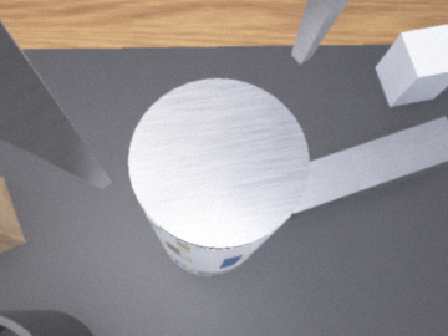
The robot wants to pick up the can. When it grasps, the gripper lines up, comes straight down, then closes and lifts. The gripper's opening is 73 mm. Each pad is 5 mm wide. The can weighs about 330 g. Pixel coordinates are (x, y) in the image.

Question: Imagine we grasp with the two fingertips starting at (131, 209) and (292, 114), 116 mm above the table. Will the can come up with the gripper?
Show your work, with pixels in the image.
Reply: Way in: clear.
The fingers overlap it by 6 mm from their tips.
Width at the pads: 65 mm
Once gripped, the pads press on it head-on.
Weight: about 330 g
Center of mass: (211, 205), 3 mm horizontally from the middle of where it's gripped
The pads can hold that.
Answer: Yes.
